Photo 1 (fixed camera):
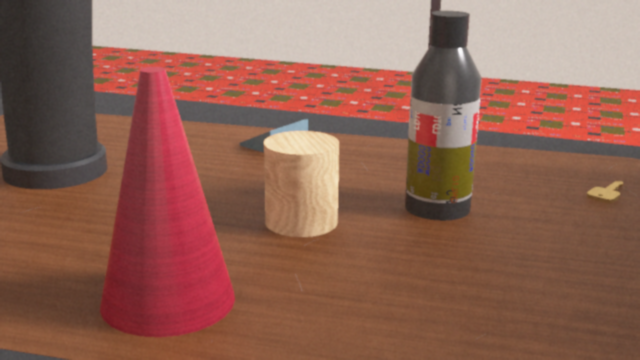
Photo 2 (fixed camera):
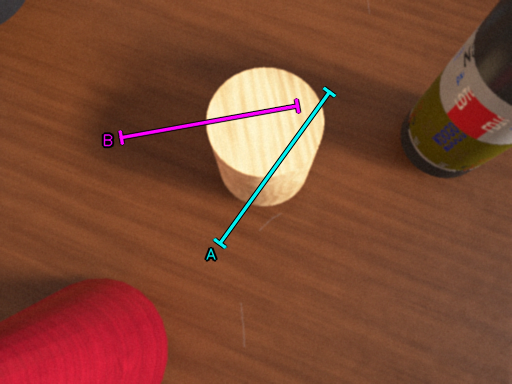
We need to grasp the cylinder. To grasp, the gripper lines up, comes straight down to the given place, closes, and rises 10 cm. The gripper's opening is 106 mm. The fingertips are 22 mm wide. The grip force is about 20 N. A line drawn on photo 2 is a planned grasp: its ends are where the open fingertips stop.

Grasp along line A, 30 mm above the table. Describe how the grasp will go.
It's held firmly, and lifts cleanly.
